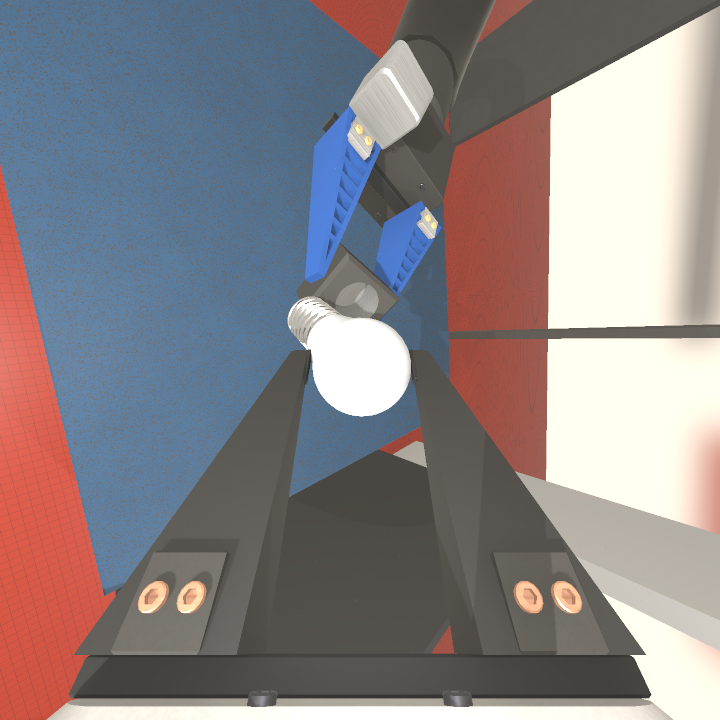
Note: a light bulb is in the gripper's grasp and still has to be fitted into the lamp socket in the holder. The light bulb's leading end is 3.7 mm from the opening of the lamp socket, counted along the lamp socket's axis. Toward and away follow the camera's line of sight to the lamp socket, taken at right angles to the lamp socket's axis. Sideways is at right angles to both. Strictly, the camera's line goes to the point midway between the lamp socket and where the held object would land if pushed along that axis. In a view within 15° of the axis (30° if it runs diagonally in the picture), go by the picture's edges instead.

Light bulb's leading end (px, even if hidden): (307, 316)
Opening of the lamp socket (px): (357, 304)
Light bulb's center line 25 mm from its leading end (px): (329, 337)
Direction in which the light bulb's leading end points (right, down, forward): [-0.57, -0.51, 0.64]
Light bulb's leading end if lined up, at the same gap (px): (359, 306)
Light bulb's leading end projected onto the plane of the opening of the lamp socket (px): (306, 313)
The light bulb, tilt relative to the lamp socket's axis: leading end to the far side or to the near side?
Near side
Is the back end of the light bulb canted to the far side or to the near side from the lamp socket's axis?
Far side
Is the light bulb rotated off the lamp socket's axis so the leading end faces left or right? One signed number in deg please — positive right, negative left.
-16
